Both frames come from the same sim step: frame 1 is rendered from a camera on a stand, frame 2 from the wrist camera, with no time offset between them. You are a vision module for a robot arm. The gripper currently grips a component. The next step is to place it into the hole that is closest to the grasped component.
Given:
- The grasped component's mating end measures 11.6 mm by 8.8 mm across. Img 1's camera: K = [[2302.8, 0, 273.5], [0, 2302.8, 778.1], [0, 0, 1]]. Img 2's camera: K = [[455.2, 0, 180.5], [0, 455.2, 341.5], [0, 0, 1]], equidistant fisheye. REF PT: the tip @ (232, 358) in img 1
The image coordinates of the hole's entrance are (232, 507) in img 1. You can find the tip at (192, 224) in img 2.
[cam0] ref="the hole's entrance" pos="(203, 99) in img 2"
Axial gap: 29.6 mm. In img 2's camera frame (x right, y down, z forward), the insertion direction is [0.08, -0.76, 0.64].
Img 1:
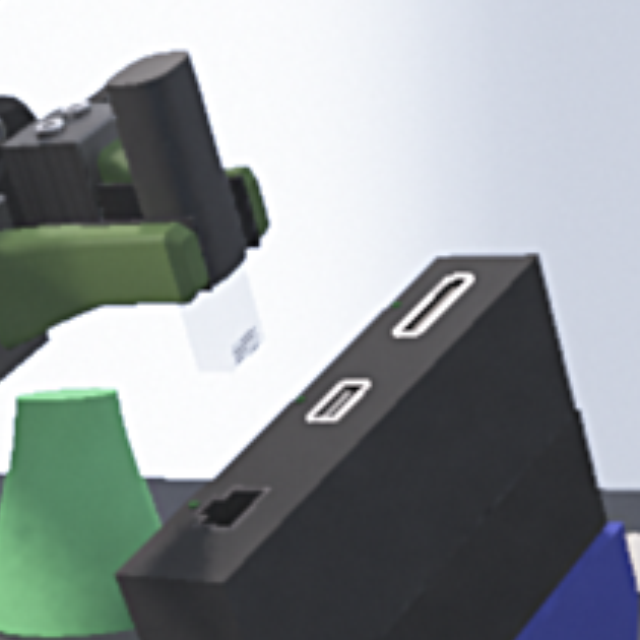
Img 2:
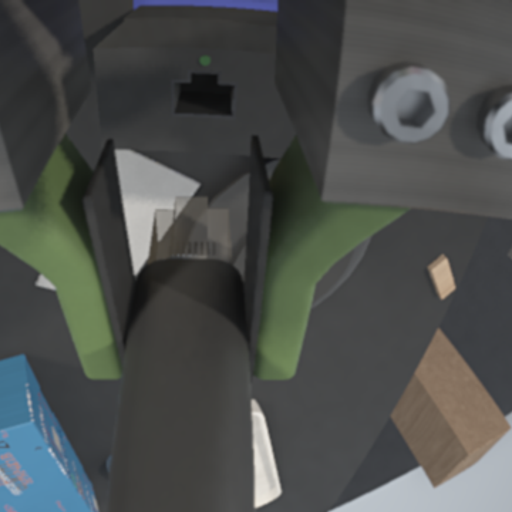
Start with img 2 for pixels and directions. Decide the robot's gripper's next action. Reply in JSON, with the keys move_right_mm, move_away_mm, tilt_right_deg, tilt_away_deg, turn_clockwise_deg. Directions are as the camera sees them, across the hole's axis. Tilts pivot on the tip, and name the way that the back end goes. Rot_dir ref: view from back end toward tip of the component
{"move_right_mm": -0.4, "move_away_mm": -11.2, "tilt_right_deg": -2, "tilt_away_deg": 0, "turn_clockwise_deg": 3}
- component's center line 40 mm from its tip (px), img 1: (164, 123)
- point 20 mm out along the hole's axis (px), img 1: (197, 406)
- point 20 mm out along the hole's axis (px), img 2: (199, 137)
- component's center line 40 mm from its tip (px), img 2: (183, 453)
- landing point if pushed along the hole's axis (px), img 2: (200, 147)
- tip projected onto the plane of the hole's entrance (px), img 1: (284, 512)
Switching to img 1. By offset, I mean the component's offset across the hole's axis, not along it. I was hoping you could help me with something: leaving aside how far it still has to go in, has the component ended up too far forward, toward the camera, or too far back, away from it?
forward
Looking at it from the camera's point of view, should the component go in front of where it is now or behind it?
behind
